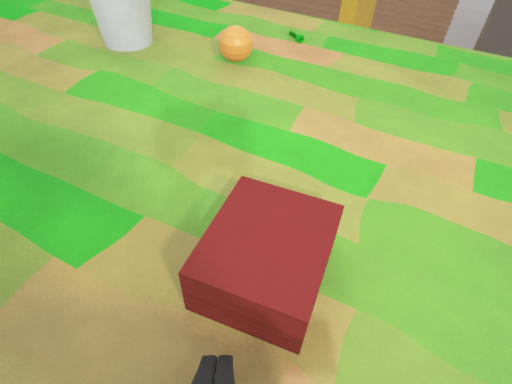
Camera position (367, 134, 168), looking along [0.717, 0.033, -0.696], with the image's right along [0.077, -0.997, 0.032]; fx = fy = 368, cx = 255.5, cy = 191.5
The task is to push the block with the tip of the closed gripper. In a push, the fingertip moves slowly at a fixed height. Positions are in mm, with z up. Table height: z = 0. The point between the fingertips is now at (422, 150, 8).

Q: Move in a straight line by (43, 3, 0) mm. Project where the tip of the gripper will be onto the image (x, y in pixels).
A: (225, 282)

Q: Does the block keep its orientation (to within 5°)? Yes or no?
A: No
